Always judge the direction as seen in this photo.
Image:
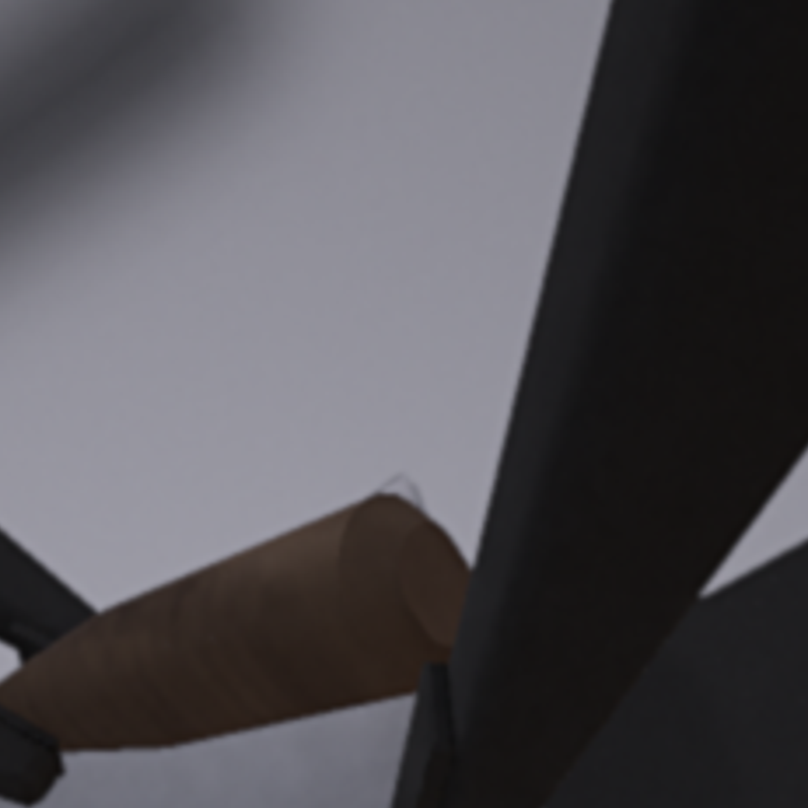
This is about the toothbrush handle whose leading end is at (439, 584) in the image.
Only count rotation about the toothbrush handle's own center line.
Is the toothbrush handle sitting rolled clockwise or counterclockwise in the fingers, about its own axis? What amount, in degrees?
counterclockwise, 4°

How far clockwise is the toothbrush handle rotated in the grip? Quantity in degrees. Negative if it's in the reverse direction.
-4
